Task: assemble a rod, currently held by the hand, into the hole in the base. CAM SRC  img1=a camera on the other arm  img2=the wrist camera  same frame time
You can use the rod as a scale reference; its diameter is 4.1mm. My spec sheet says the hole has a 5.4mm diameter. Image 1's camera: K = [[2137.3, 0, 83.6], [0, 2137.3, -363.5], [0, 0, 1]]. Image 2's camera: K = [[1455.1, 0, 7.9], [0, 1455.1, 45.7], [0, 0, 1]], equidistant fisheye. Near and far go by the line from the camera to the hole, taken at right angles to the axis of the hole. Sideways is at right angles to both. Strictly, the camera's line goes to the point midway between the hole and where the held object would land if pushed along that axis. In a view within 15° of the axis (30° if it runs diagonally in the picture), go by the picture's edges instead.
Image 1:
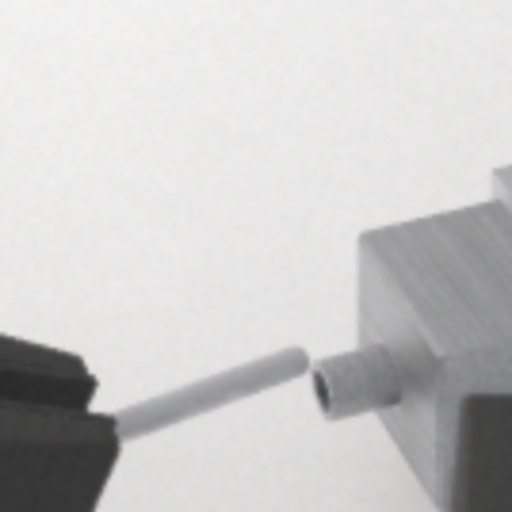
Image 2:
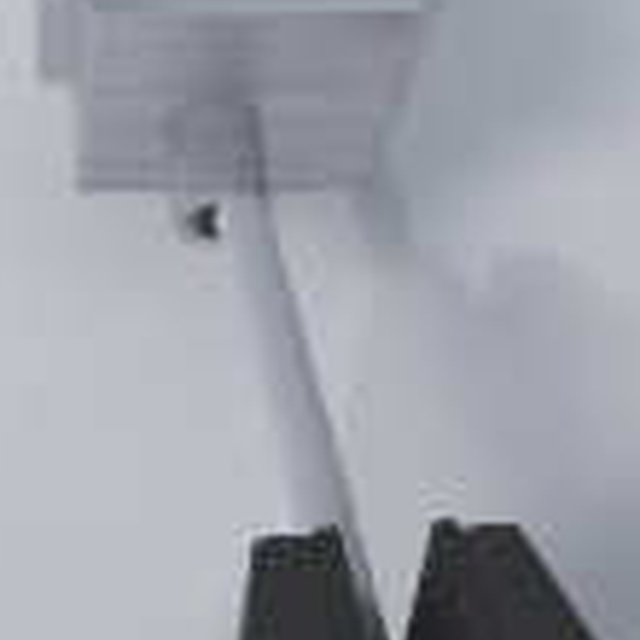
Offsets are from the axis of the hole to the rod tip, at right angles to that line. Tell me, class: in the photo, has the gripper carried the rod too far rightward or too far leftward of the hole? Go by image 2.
It has carried it too far rightward.
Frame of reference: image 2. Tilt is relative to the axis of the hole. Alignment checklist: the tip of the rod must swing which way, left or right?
right
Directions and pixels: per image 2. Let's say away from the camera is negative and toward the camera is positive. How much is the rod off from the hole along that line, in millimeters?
+6.1 mm
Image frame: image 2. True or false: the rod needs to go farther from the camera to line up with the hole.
True
